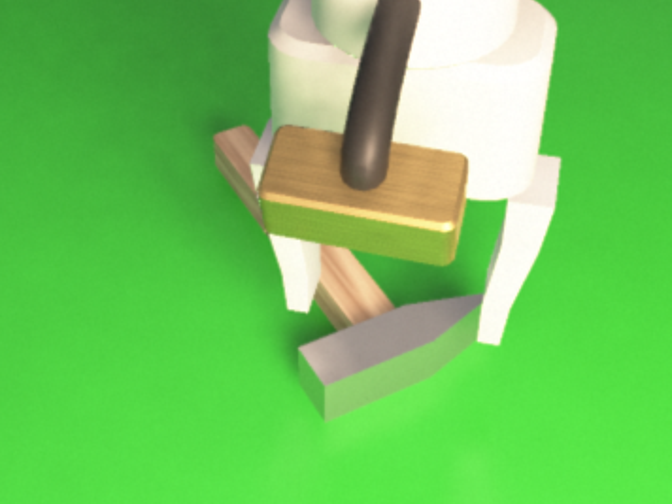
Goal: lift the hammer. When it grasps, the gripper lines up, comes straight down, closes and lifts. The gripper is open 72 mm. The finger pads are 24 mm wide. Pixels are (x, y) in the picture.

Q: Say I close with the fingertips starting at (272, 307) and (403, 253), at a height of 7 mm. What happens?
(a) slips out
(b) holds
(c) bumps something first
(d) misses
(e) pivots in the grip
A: b
